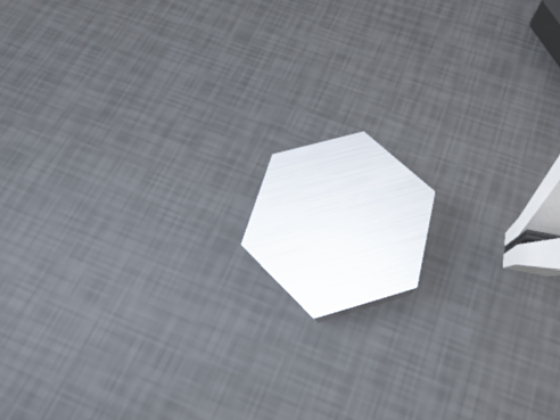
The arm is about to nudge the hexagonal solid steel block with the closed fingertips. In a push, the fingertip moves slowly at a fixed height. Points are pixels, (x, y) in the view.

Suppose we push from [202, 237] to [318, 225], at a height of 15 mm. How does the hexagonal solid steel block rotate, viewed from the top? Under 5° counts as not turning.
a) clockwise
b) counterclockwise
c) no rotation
c
